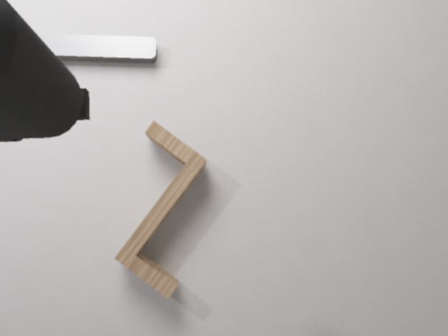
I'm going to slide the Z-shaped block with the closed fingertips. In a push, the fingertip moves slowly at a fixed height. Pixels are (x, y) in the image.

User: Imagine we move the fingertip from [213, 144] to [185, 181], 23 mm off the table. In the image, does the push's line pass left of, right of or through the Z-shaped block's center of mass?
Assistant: Through it

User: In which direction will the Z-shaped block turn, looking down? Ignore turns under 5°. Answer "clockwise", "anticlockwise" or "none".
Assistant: none
